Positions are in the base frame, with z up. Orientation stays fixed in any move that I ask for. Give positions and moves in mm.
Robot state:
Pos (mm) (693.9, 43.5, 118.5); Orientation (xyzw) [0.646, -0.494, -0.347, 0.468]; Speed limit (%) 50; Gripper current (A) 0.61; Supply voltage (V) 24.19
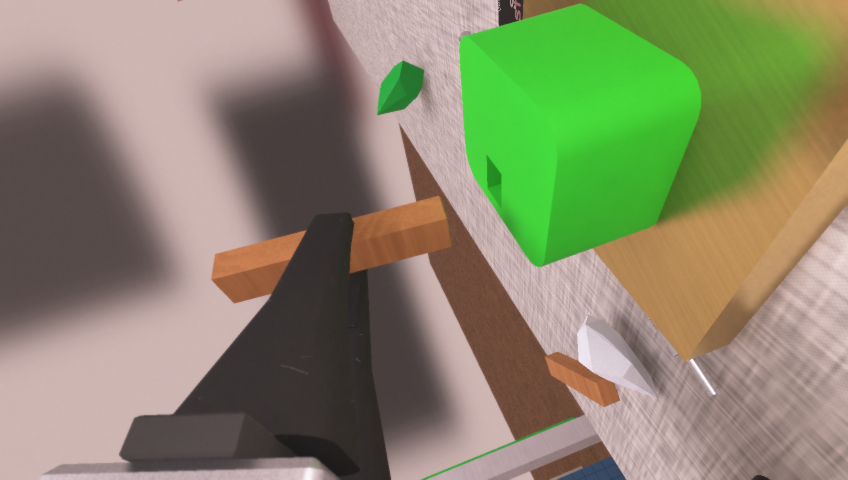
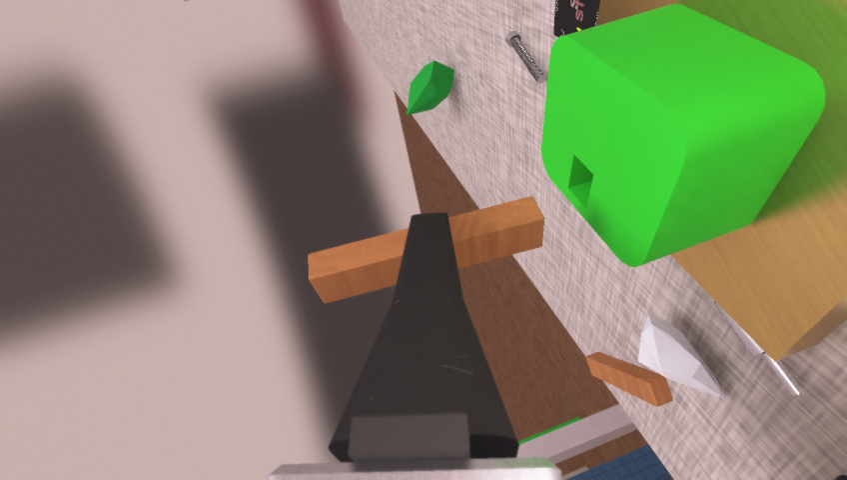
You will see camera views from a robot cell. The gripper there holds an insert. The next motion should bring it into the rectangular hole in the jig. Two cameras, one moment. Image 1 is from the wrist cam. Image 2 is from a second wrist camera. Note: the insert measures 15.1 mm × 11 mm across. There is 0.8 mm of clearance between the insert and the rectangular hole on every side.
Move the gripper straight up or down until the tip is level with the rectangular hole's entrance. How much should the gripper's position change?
(0.0, 0.0, -23.0)

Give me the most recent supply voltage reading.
24.19 V
